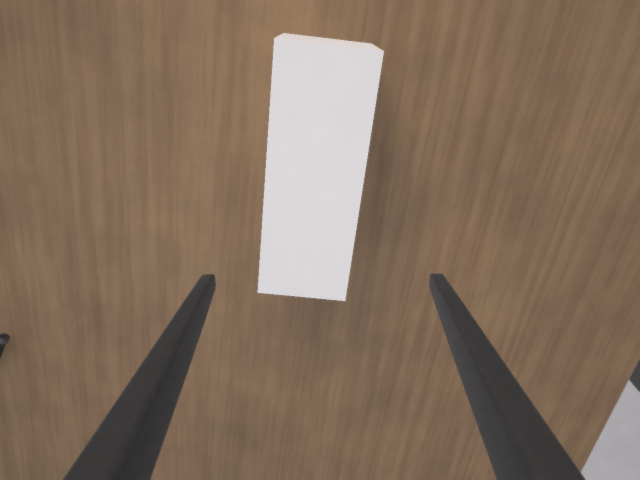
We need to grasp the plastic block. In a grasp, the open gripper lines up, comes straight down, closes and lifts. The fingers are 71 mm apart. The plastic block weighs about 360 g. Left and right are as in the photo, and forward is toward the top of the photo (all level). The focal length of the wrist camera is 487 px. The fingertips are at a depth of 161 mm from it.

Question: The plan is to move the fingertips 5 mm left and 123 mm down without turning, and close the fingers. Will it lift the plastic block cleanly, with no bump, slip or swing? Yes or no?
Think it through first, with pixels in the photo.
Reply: Open fingertips: (250, 170) and (377, 169)
Their height above the table: 31 mm
Way in: clear.
The fingers overlap it by 29 mm from their tips.
Width at the pads: 50 mm
Once gripped, the pads press on it about 5° from head-on.
Weight: about 360 g
Center of mass: (314, 167), 2 mm horizontally from the middle of where it's gripped
The pads can hold that.
Answer: Yes
